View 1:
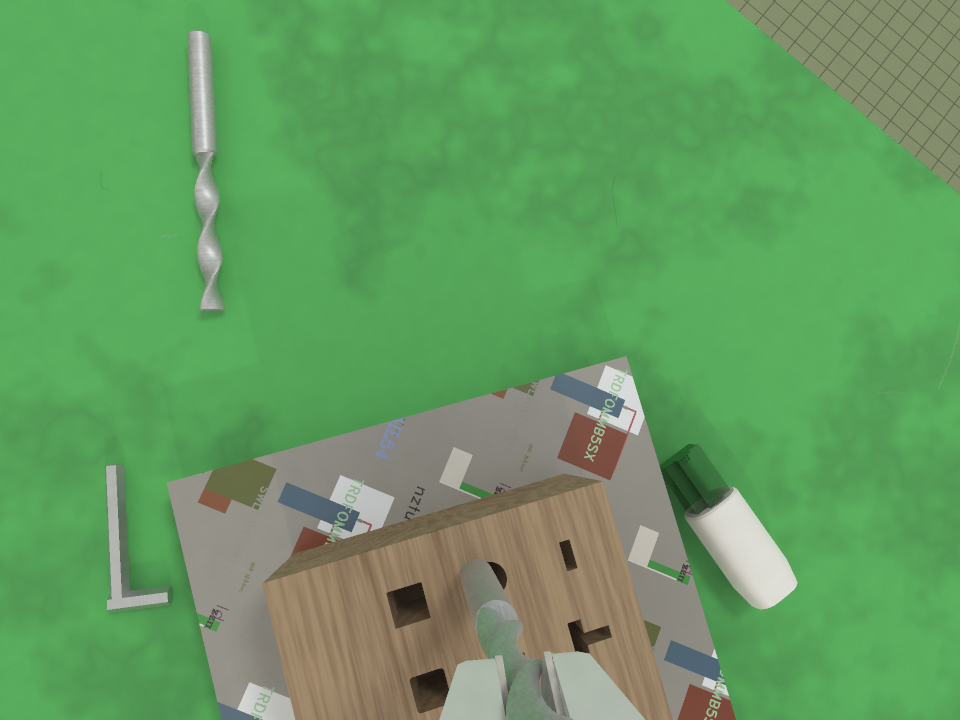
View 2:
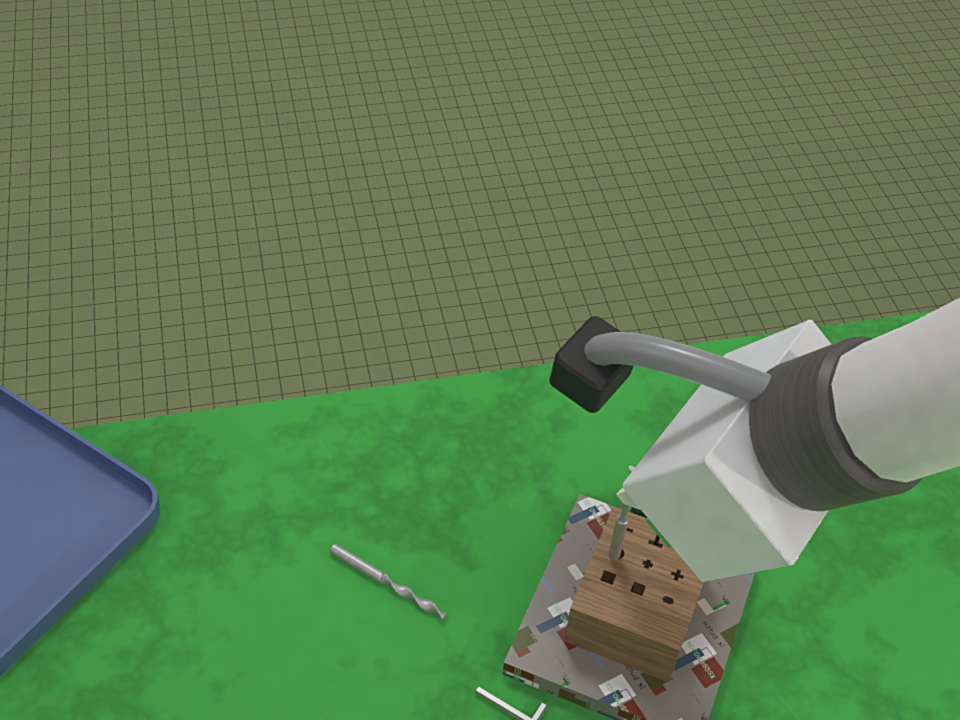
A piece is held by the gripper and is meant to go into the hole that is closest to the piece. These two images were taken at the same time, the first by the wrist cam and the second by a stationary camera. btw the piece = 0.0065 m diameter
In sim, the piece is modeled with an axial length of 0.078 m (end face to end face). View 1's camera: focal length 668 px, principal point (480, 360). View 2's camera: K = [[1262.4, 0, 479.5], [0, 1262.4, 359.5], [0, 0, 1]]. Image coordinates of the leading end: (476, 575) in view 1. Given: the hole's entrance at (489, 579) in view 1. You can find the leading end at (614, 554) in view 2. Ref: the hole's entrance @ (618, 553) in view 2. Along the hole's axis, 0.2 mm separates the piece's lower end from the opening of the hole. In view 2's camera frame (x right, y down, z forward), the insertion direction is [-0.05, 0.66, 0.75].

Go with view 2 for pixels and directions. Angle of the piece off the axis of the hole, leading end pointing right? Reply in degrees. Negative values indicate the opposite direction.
0.0

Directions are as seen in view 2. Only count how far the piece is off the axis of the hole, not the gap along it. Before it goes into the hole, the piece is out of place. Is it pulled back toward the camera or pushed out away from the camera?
Pulled back

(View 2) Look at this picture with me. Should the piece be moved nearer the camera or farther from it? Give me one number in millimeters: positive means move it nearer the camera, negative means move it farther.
-2.0 mm

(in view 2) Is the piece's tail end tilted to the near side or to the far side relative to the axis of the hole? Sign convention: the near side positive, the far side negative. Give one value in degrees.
0.8
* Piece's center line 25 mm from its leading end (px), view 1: (489, 606)
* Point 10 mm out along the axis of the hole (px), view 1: (495, 590)
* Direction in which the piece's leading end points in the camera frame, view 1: [-0.09, 0.12, 0.99]
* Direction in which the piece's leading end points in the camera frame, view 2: [-0.04, 0.65, 0.76]
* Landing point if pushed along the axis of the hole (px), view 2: (614, 555)
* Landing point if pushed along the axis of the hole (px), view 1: (476, 574)

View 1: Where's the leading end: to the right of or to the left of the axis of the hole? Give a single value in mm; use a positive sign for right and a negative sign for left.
-2.6
